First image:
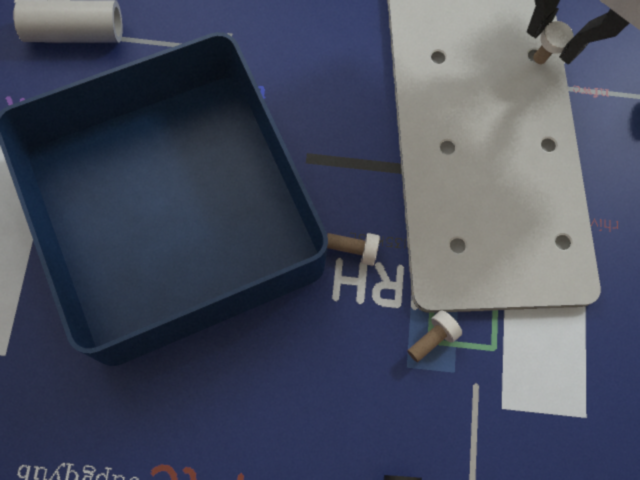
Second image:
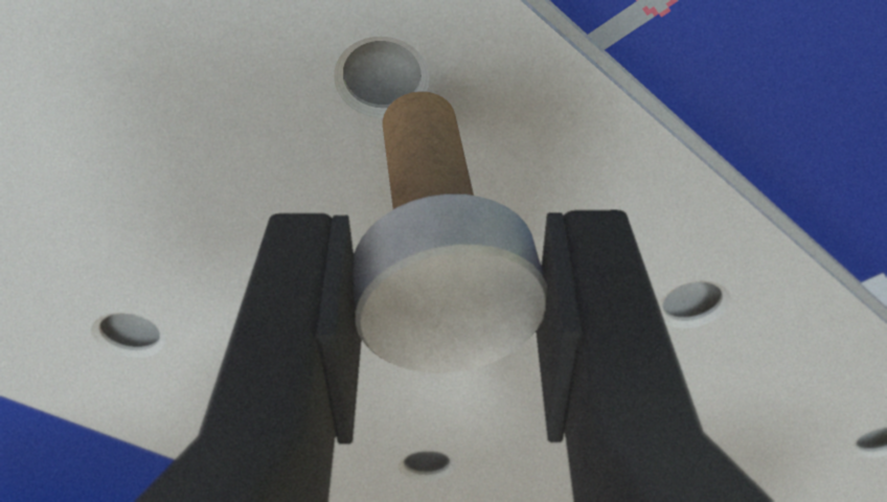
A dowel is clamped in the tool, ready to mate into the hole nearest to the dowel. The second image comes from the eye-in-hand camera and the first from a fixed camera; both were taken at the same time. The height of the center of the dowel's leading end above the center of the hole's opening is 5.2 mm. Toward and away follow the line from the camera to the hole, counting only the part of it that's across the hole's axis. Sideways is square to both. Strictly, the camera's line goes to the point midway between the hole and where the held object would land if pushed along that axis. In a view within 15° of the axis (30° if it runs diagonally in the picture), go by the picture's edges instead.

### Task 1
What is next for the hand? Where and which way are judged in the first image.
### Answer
Swing the dowel's rear end 5.2° left, pivoting on its tip. Move the dowel 4 mm left and 4 mm away from the camera. Then push it straight in.
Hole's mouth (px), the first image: (535, 55)
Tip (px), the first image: (539, 58)
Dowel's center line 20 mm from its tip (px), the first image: (551, 43)
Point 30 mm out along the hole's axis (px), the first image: (549, 30)
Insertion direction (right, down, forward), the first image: [-0.04, 0.30, 0.95]
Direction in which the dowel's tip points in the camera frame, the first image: [-0.10, 0.22, 0.97]
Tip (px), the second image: (419, 122)
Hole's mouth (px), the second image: (381, 78)
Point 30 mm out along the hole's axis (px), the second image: (376, 241)
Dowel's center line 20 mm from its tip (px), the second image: (438, 231)
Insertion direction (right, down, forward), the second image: [-0.03, -0.71, 0.70]
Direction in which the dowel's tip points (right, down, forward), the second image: [-0.13, -0.71, 0.69]
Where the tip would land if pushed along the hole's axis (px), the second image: (418, 98)
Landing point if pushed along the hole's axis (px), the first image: (537, 62)
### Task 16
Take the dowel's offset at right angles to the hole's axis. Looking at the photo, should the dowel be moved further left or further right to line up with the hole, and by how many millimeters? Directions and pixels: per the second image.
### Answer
Further left, 5 mm
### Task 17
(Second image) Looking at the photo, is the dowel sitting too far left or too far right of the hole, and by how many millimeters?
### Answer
Too far right, 5 mm
